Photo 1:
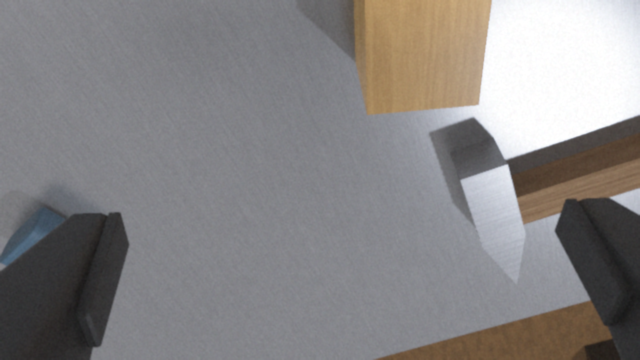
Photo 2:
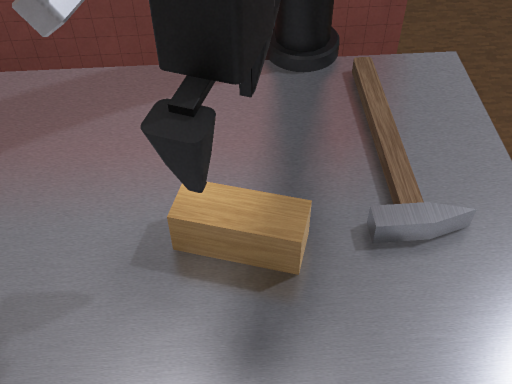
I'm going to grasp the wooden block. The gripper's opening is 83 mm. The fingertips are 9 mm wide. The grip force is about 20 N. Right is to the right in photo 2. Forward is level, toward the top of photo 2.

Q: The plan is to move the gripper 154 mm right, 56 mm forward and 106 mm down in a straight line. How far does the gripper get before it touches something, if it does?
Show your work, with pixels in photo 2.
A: Path of the gripper's tip: (224, 136) to (416, 183)
Height above the table: 164 mm to 57 mm
Nothing is in the way.
Answer: All the way
